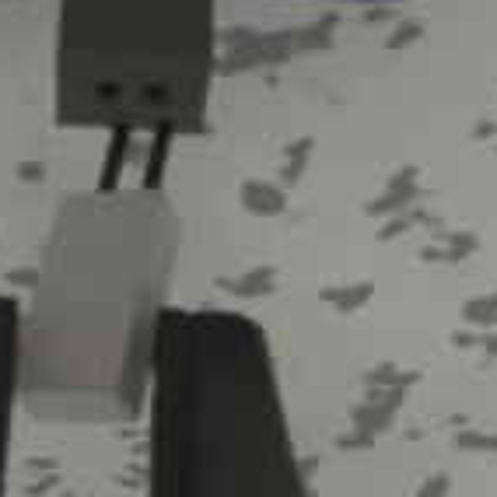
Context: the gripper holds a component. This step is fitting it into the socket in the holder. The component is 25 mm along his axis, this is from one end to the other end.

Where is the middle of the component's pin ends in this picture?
[144, 127]
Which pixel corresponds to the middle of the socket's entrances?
[131, 93]
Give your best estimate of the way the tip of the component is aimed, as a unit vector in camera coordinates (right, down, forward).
[0.20, -0.88, 0.44]
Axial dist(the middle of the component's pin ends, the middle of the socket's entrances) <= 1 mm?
Yes
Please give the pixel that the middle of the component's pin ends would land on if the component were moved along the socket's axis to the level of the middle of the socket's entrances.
[144, 117]
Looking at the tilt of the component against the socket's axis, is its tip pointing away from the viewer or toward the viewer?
Toward
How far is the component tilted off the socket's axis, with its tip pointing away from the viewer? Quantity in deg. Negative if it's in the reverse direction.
-3
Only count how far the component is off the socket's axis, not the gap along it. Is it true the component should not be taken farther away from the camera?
Yes
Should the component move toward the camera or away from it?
toward
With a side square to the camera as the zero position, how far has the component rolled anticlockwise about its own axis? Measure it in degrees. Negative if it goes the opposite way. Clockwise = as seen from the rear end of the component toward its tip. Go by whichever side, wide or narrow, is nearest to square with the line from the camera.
28
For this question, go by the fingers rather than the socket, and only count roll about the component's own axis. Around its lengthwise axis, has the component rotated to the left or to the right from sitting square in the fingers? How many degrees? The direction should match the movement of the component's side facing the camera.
Left, 23 degrees
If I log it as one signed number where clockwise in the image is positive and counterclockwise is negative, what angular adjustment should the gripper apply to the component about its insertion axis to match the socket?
23°
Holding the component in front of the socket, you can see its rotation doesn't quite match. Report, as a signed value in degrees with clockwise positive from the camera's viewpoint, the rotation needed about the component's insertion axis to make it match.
+23 degrees
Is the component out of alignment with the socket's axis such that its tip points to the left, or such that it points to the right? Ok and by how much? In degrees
Right, 9 degrees
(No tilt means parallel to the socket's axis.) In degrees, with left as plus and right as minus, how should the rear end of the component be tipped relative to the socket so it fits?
-9°
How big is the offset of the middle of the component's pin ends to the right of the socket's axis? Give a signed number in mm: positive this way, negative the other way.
1
